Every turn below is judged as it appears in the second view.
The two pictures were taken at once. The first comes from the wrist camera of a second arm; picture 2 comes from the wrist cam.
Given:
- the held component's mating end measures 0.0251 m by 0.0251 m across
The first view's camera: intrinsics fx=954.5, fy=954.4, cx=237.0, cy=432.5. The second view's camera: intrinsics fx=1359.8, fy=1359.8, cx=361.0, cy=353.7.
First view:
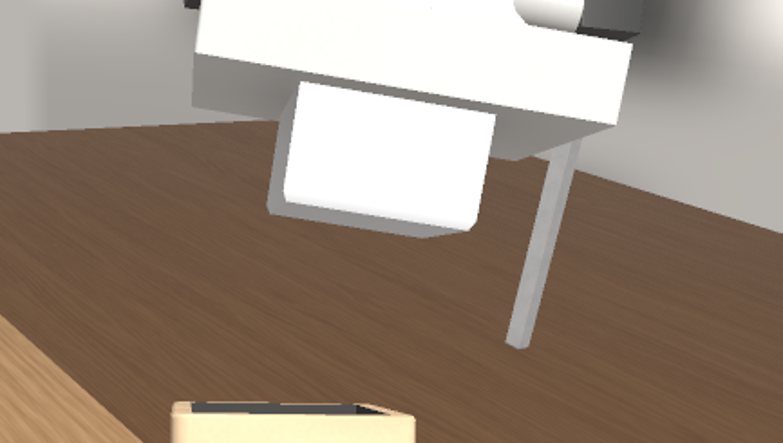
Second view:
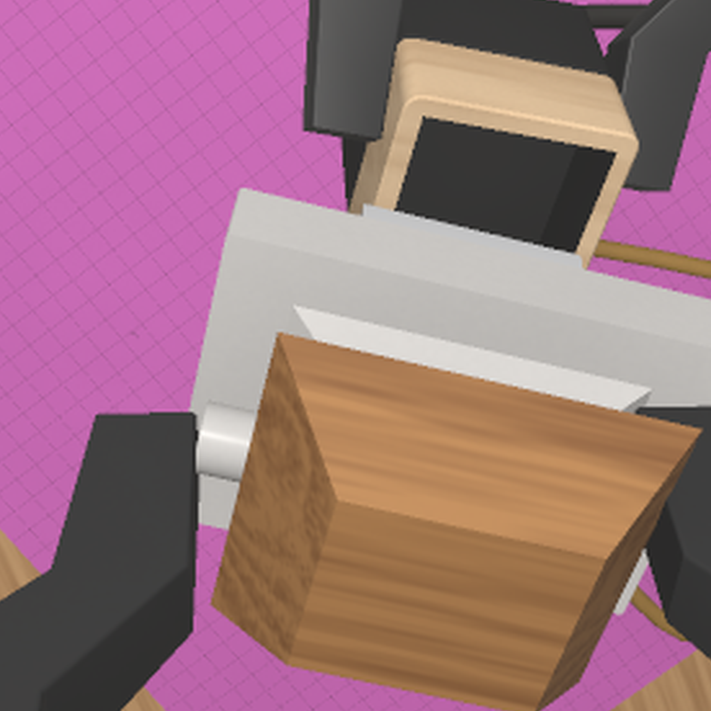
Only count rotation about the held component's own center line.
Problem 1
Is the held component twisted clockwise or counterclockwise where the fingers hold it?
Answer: clockwise
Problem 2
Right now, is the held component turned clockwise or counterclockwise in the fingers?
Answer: clockwise
